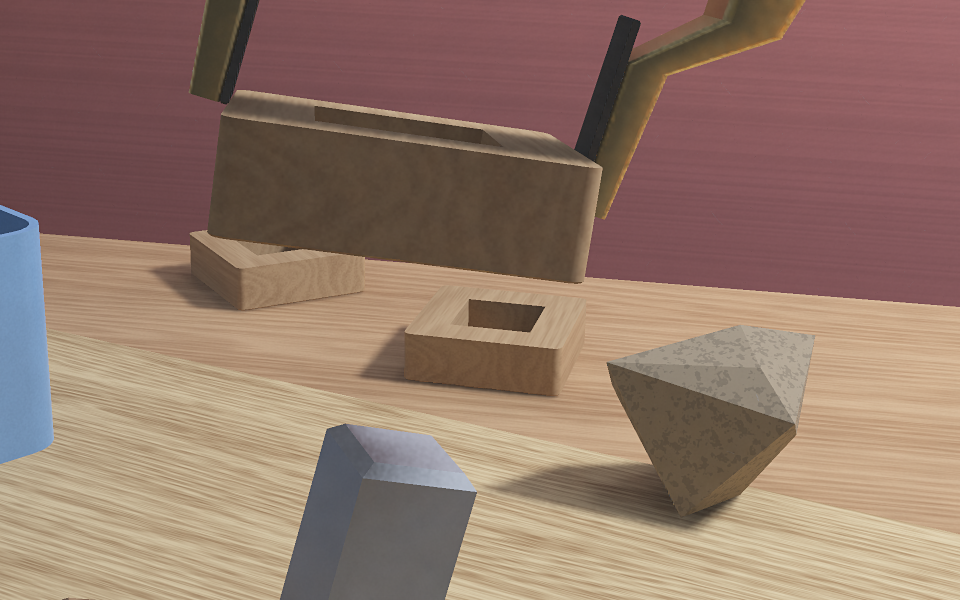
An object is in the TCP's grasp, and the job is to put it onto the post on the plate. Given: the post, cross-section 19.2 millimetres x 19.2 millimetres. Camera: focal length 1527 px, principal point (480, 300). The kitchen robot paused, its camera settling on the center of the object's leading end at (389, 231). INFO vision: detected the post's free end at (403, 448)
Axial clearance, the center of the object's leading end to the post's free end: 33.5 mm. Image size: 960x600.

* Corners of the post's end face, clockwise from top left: (345, 423), (431, 435), (464, 473), (374, 462)
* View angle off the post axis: 71°
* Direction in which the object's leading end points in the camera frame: [-0.15, 0.97, 0.19]
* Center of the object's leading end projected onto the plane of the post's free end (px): (332, 437)
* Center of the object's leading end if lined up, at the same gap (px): (462, 246)
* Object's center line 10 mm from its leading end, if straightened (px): (407, 167)
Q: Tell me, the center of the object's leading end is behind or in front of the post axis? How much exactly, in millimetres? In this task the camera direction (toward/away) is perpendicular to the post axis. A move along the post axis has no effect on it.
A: 4.4 mm in front
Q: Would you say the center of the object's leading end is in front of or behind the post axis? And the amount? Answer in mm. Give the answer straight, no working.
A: 4.4 mm in front
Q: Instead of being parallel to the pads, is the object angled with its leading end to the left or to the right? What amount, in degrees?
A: 9° right
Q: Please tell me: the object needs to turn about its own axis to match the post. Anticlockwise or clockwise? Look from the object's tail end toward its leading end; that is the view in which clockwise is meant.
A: Anticlockwise
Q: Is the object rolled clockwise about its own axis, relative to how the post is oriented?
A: Yes
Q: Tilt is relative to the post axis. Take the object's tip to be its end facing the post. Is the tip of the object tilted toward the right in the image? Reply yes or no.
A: yes
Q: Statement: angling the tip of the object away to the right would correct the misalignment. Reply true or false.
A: false
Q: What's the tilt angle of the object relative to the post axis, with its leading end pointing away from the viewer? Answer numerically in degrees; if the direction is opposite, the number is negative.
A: -2
